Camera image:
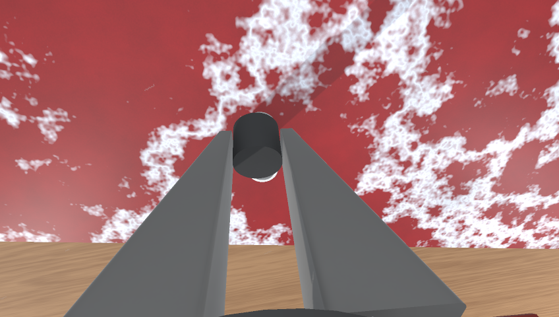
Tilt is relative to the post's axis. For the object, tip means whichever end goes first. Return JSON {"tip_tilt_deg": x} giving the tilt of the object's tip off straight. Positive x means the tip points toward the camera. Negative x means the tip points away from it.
{"tip_tilt_deg": 17}
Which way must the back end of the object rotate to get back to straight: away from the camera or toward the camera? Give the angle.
Toward the camera, 17°
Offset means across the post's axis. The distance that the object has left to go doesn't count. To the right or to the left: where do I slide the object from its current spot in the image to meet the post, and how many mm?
To the right, 2.5 mm
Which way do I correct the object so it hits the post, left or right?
right
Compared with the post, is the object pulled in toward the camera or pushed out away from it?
Pulled in
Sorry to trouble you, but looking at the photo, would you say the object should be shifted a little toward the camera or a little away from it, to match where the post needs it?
away
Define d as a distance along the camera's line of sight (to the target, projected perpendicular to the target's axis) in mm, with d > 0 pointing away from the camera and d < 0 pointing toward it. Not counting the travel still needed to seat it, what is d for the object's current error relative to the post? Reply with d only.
-31.2
